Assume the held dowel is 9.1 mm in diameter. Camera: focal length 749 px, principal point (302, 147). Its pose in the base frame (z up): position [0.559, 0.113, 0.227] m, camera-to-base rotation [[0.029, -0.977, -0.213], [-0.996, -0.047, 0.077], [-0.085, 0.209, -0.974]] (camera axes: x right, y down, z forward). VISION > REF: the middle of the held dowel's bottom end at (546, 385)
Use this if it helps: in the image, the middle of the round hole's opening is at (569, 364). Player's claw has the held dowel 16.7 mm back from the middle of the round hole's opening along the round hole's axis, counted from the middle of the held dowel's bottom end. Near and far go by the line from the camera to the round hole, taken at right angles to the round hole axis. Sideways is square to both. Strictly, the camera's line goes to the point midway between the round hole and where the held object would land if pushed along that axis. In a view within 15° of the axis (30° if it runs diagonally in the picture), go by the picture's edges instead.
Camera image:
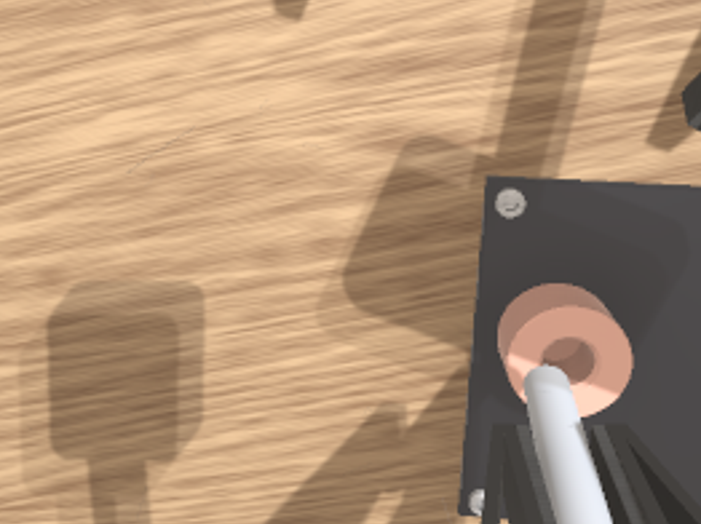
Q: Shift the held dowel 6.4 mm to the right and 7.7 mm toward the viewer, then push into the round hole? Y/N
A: No. That move goes the wrong way. Swing the held dowel's tail end 6 deg to the right, pivoting on its tip. Shift the held dowel 6.4 mm to the right and 7.7 mm away from the viewer. Then slide it straight in.

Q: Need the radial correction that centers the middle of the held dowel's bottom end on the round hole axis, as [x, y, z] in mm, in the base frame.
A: [-3.6, -9.3, 0.0]

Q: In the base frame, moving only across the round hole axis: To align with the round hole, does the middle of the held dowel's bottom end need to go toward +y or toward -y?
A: -y

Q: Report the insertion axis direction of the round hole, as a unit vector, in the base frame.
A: [0.00, 0.00, -1.00]

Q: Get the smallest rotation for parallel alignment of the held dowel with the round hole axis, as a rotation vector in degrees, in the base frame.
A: [5, 2, 0]

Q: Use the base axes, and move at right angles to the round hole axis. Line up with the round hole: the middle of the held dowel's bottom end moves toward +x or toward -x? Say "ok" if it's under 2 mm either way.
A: -x

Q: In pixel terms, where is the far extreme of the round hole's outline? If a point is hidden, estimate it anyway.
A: (580, 385)

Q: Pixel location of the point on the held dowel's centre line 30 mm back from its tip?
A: (570, 484)

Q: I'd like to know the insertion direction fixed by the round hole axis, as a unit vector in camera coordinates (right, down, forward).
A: [0.09, -0.21, 0.97]

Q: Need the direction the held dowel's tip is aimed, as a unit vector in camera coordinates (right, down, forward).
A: [0.18, -0.24, 0.96]

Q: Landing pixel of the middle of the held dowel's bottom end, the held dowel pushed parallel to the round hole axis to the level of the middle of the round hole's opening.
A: (529, 346)
